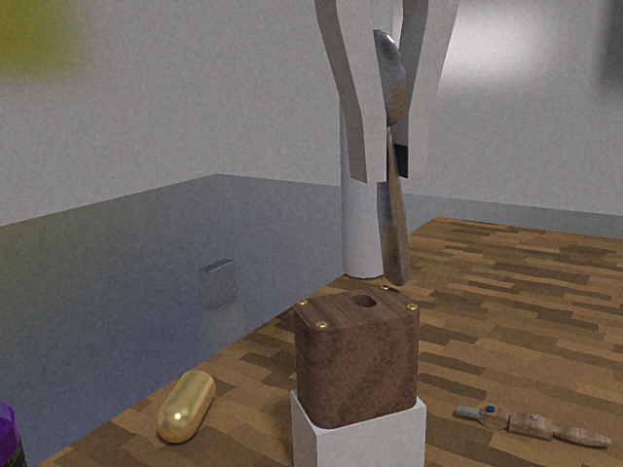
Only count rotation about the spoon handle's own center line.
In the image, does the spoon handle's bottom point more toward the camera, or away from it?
away
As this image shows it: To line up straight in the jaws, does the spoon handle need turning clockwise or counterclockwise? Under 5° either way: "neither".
clockwise
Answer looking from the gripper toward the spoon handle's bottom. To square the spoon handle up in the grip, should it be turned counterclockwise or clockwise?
clockwise
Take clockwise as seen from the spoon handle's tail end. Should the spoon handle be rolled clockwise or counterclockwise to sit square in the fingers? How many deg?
25° clockwise
